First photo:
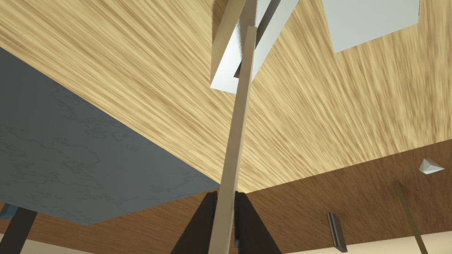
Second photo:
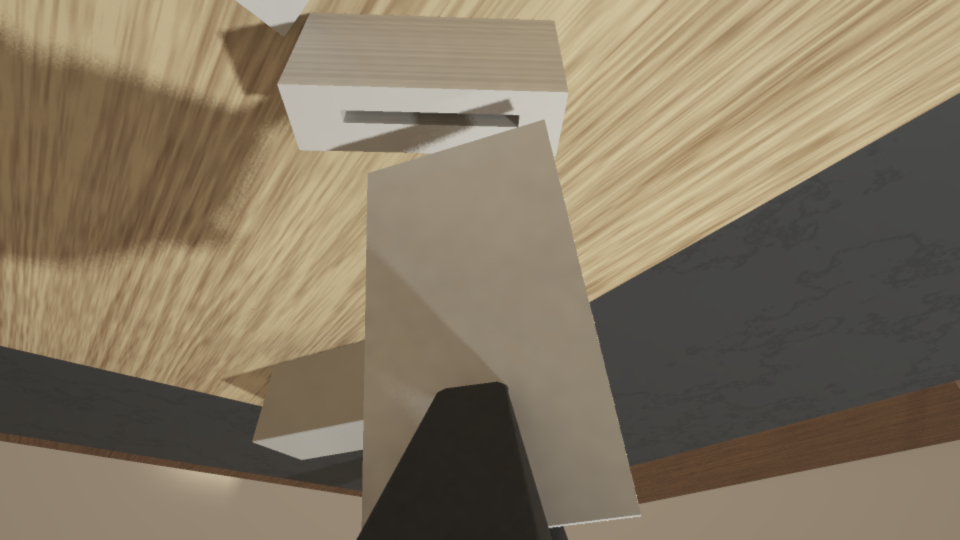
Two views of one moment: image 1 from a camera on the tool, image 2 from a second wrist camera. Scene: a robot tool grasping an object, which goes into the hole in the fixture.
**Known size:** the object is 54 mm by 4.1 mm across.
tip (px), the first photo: (248, 70)
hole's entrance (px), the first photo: (254, 42)
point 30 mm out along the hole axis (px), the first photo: (258, 80)
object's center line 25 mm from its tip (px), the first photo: (243, 106)
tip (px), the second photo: (454, 151)
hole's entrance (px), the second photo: (430, 118)
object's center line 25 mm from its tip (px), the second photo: (462, 221)
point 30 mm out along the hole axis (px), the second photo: (423, 186)
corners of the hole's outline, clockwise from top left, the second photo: (339, 110), (519, 114), (518, 127), (342, 122)
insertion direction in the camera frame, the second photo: [0.00, -0.80, 0.61]
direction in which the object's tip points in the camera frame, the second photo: [-0.10, -0.86, 0.50]
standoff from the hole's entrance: 14 mm
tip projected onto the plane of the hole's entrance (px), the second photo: (456, 121)
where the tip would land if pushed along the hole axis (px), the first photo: (247, 53)
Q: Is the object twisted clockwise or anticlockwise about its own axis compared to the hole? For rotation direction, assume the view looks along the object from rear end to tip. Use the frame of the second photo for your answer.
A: anticlockwise
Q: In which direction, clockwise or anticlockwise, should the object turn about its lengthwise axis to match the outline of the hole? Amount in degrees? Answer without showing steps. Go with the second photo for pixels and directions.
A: 19.3° clockwise
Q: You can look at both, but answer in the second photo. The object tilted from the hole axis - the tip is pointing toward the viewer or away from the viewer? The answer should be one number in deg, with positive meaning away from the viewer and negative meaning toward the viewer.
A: -6.5
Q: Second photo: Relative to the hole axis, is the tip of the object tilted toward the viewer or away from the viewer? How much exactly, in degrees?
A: 6.5° toward
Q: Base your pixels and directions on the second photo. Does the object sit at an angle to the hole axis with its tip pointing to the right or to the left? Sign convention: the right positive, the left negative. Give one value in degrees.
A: -6.9
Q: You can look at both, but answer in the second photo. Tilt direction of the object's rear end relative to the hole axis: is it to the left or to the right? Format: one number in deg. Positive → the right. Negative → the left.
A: 6.9
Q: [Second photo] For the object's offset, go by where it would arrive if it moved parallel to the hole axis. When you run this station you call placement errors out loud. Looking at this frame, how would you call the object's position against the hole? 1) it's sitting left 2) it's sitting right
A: 2
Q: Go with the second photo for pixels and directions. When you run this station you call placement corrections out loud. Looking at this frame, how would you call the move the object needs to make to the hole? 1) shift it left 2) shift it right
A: 1
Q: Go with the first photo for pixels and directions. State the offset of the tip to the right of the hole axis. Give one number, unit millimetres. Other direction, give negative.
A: -4
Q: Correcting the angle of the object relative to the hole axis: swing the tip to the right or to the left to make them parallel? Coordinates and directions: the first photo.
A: left
